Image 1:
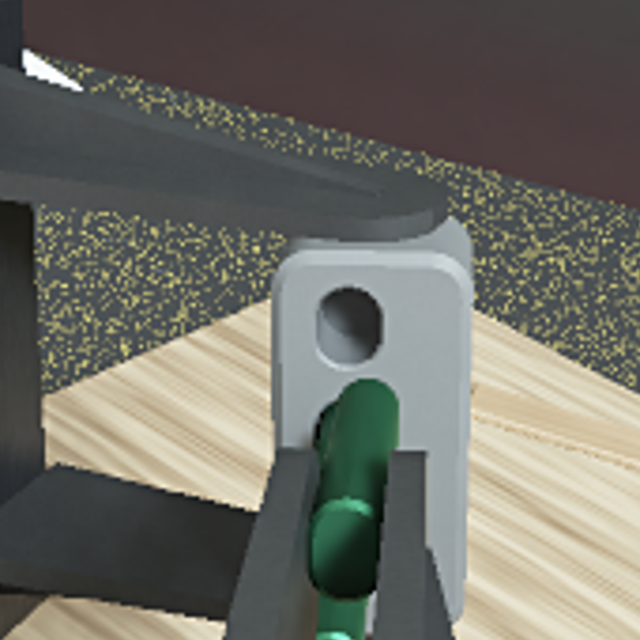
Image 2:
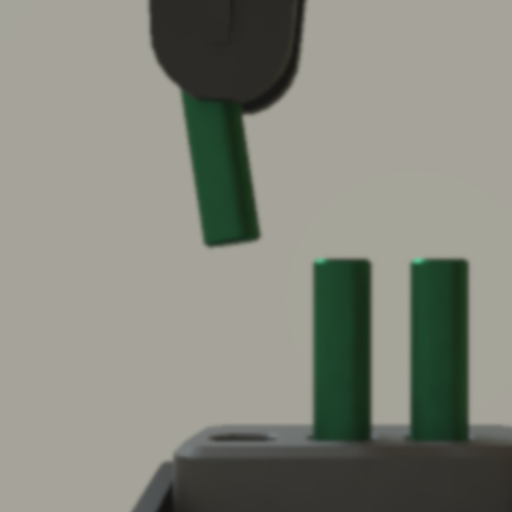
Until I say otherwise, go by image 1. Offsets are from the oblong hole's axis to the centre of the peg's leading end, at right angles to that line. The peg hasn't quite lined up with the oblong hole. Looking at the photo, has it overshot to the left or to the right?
It has overshot to the right.
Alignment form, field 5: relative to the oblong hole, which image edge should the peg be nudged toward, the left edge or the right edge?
Left edge
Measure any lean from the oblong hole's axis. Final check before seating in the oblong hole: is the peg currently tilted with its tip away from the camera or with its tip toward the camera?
It is tilted with its tip 9° away from the camera.
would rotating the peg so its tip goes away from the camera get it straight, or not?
no
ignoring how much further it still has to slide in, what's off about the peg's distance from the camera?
it's too close
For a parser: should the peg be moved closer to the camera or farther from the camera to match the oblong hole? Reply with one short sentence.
It should be moved farther from the camera.
